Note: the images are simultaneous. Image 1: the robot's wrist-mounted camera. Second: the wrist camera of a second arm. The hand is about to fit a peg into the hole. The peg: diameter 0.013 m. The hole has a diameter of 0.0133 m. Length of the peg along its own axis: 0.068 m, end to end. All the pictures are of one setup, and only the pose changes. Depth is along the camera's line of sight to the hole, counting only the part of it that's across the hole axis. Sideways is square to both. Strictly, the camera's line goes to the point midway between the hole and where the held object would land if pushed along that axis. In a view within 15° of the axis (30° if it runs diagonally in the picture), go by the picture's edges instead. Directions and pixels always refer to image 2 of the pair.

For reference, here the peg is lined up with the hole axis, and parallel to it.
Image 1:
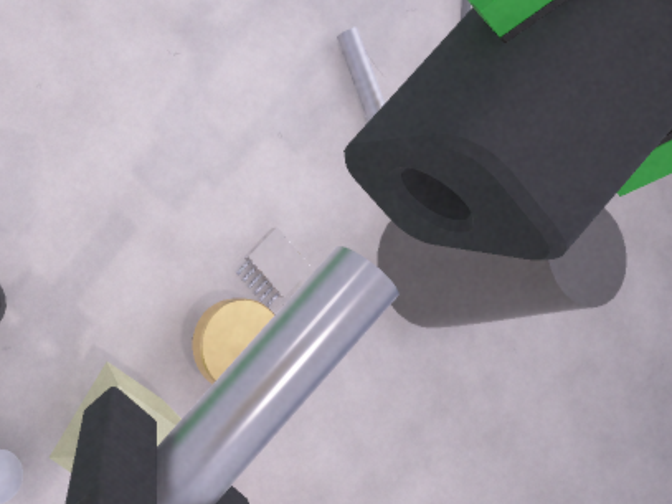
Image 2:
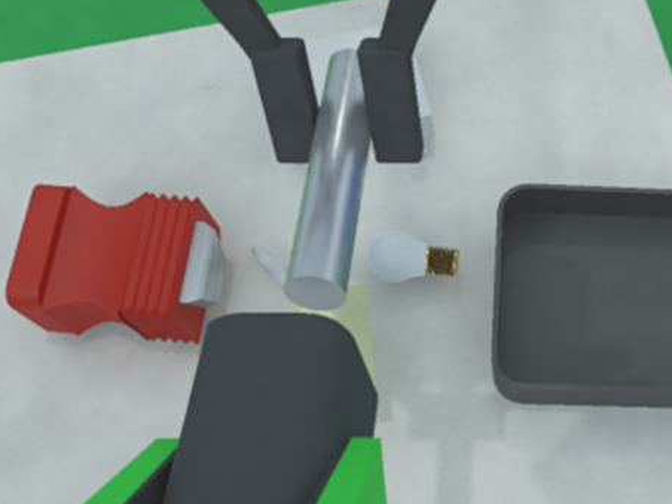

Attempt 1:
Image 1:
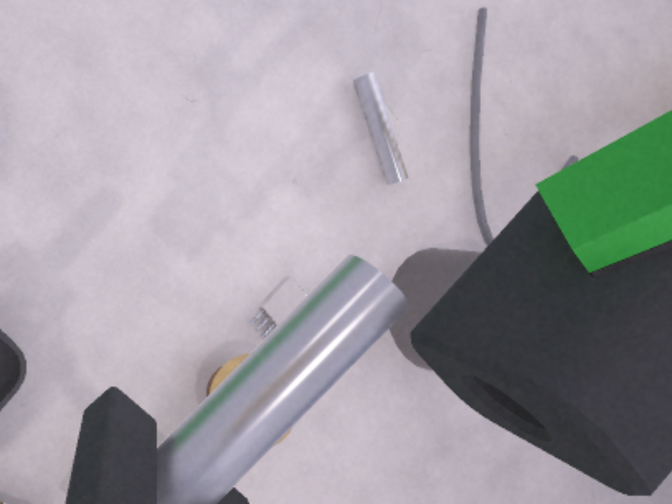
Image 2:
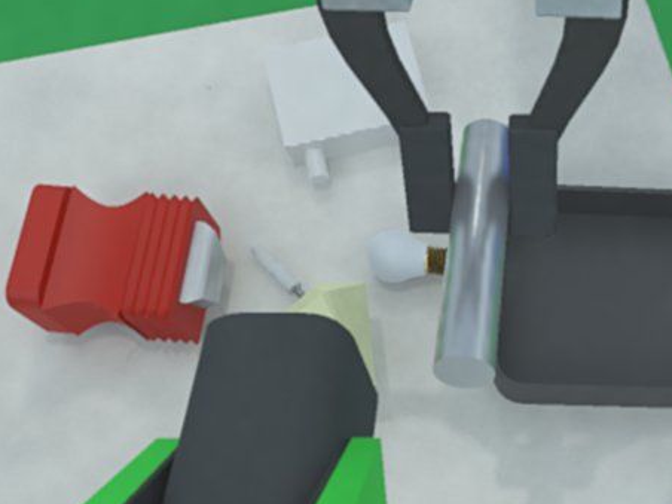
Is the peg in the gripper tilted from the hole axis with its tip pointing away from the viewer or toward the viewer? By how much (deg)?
1.6° toward
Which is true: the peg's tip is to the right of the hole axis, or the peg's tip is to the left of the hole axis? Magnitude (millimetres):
32.3 mm right
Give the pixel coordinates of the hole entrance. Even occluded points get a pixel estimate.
(302, 362)
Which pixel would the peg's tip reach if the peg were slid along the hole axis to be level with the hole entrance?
(463, 374)

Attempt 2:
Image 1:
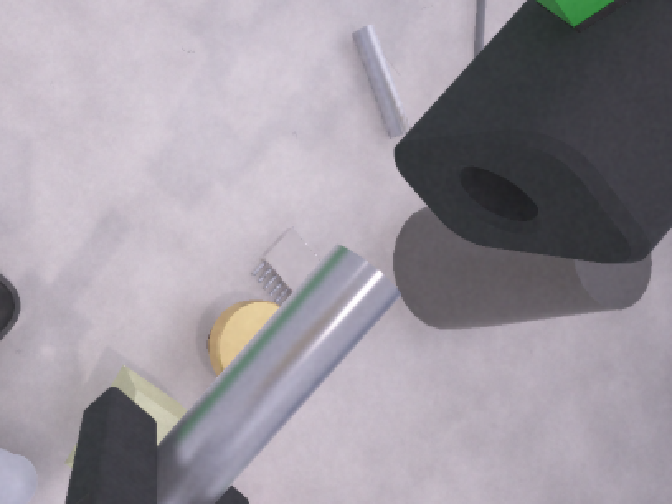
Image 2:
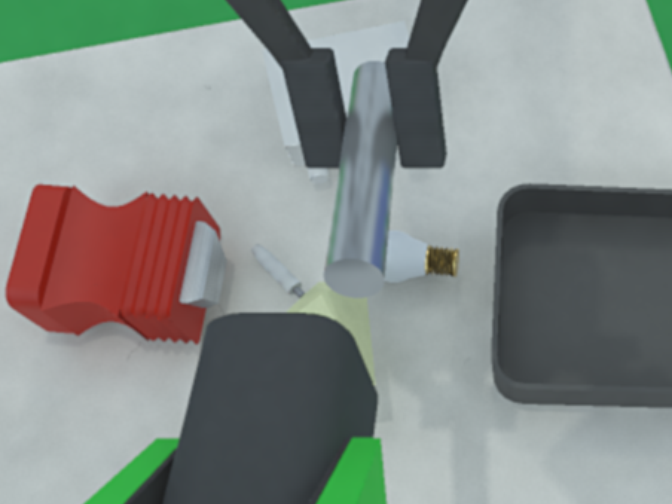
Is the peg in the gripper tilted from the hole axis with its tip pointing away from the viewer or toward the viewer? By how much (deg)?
6.1° toward
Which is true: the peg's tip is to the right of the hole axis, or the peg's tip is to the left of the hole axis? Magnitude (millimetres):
7.5 mm right
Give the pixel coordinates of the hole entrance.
(302, 362)
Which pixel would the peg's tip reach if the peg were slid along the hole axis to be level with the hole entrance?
(340, 368)

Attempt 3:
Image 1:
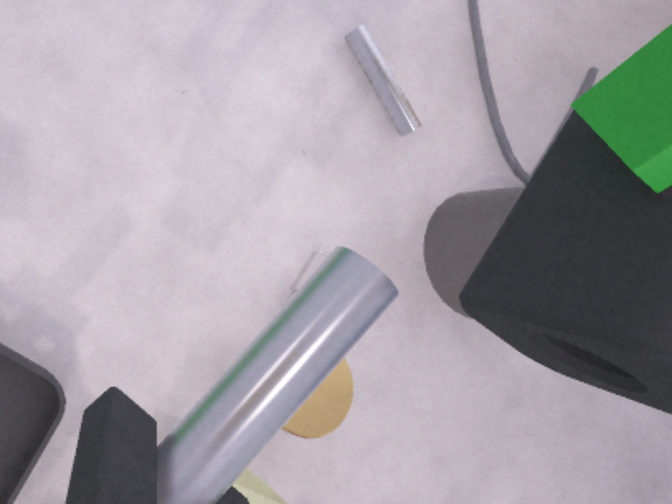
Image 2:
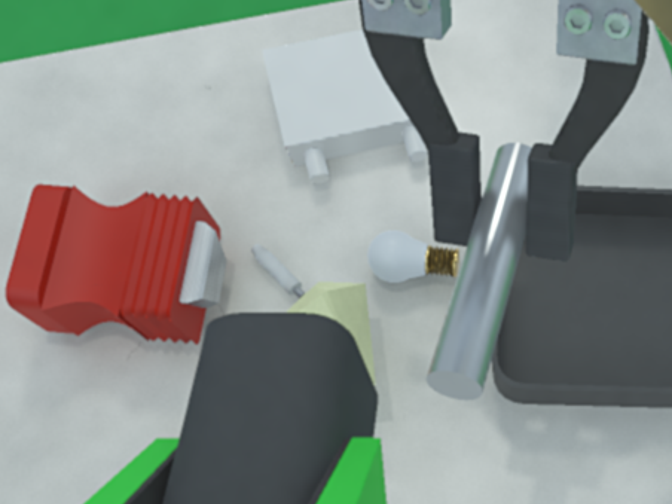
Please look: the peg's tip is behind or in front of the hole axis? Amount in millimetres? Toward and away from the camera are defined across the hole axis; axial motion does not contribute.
10.2 mm behind
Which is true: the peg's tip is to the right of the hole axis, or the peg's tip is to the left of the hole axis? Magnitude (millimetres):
31.8 mm right
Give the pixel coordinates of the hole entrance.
(302, 362)
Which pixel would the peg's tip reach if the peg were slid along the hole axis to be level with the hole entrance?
(453, 402)

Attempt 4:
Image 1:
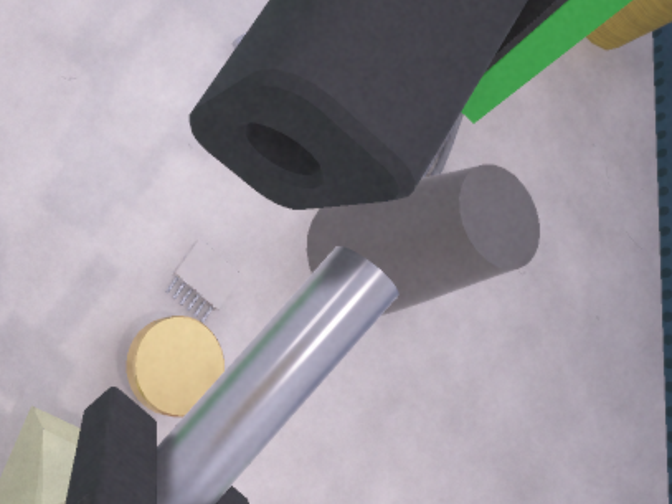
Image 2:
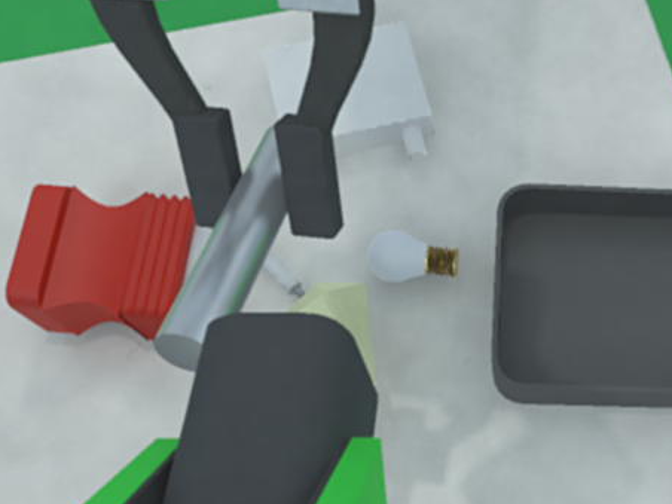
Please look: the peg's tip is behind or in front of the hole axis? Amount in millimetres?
13.6 mm behind
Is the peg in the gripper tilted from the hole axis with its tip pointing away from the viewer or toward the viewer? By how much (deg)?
4.0° toward
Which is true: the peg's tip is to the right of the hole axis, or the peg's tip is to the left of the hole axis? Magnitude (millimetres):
22.5 mm left
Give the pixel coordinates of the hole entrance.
(302, 362)
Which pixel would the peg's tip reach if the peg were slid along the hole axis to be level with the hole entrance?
(180, 370)

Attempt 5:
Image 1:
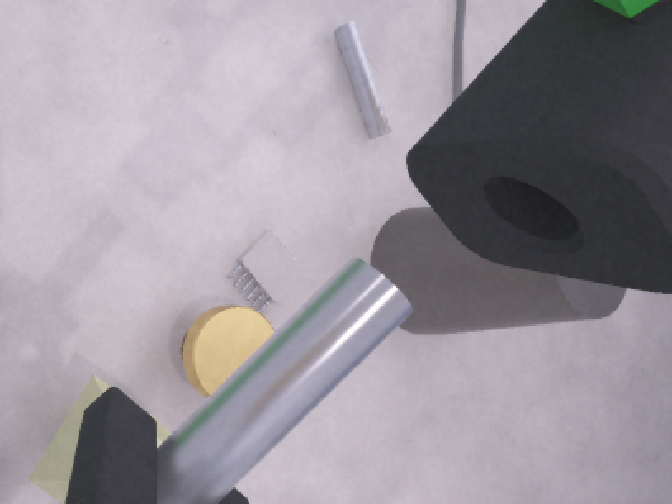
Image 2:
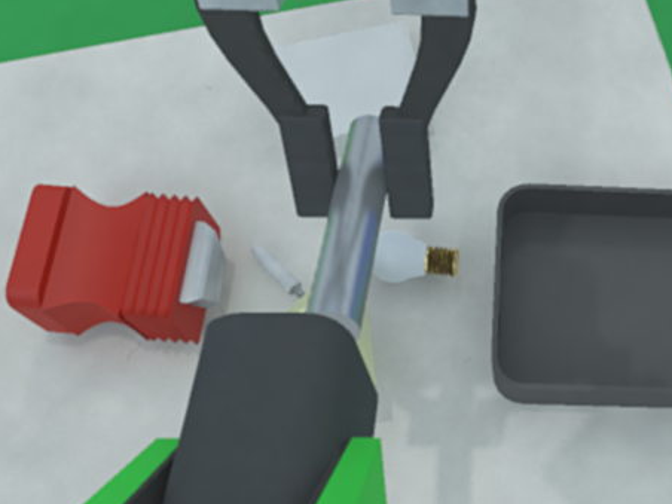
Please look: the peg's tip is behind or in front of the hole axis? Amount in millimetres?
13.6 mm behind
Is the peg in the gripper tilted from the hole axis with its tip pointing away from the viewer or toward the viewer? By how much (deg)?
6.1° toward
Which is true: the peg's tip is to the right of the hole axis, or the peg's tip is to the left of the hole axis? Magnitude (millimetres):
4.7 mm right
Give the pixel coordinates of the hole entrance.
(302, 362)
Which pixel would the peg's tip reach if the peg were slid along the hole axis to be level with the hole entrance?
(320, 395)
